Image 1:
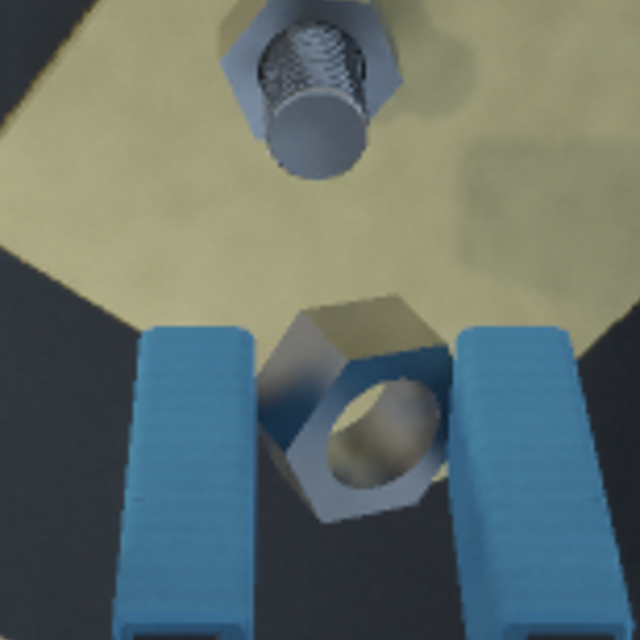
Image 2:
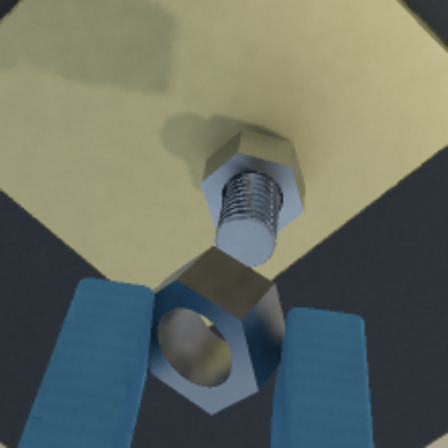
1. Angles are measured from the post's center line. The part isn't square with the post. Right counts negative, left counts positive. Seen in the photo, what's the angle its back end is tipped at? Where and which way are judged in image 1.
-25°
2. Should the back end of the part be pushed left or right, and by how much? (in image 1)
Left, 25°
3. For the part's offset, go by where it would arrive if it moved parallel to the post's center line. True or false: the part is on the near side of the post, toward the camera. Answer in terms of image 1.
False
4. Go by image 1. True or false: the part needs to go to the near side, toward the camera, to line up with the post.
True
